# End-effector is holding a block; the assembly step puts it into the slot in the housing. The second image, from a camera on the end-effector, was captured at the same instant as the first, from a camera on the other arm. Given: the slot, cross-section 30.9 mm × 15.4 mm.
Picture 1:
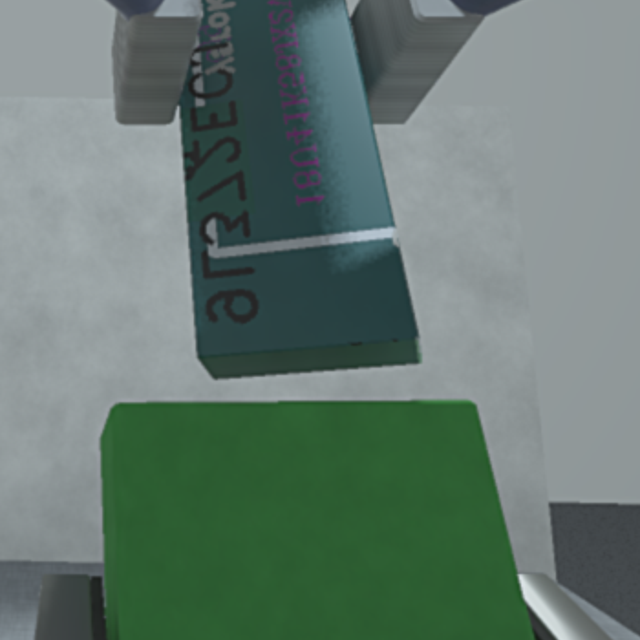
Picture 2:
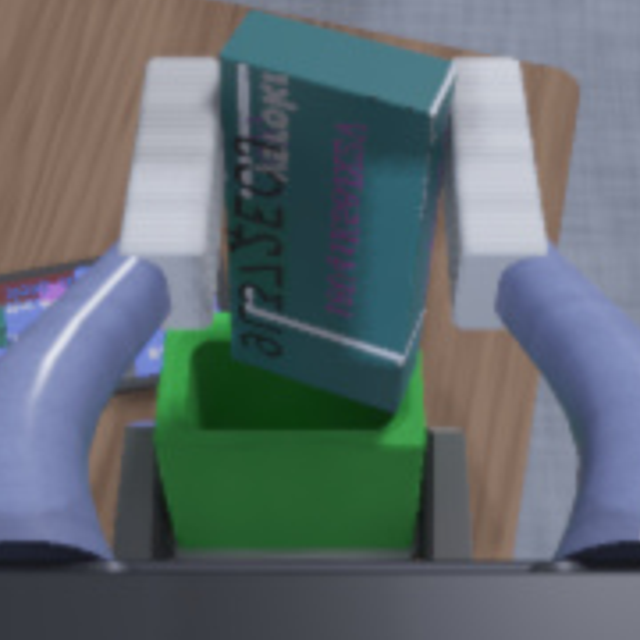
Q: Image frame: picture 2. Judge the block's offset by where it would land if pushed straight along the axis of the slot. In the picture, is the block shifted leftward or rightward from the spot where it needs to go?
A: It's shifted rightward.
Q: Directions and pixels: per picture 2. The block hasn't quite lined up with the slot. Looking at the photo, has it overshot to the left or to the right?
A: It has overshot to the right.
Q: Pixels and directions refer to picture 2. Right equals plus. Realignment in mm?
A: -4.9 mm
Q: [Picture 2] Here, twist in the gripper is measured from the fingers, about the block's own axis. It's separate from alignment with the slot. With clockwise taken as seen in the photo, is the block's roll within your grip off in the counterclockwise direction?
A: No
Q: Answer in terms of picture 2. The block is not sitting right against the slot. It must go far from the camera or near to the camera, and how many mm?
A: Far from the camera, by 1.3 mm.
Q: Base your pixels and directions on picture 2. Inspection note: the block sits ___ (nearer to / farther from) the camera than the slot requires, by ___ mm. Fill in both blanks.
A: Nearer to, 1.3 mm
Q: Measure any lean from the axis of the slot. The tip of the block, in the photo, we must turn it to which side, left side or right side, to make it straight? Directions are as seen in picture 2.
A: right
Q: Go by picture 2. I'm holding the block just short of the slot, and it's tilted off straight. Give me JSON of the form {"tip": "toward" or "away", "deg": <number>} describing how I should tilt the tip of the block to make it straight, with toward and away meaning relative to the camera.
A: {"tip": "away", "deg": 4}
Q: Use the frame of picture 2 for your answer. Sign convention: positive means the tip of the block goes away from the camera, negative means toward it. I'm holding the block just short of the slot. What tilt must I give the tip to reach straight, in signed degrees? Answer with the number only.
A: 4
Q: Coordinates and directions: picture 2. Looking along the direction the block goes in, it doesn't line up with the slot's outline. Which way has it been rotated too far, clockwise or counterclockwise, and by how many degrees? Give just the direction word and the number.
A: clockwise 21
